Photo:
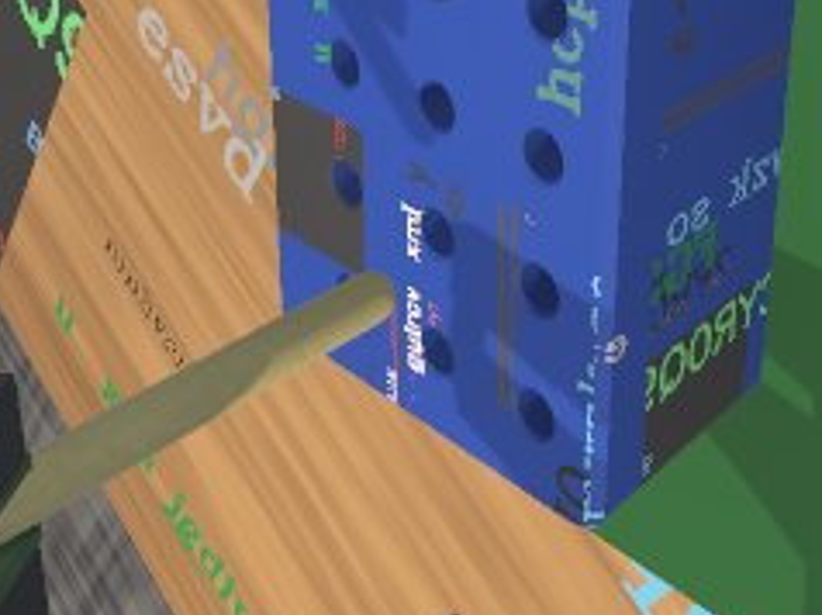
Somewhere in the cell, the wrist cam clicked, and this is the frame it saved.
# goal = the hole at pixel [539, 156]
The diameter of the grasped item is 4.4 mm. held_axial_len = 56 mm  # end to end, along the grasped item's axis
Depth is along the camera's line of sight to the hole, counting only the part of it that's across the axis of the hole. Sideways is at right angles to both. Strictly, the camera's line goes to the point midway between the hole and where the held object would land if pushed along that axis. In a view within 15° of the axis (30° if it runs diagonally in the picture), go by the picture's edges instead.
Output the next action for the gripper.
Shift the grasped item 3.7 mm up in the image and 12.2 mm closer to the camera. Then slide it straight in.
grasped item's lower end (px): (389, 286)
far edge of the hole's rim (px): (524, 165)
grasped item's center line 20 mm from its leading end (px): (178, 404)
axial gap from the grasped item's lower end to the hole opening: 11.2 mm
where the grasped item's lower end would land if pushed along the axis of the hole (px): (483, 234)
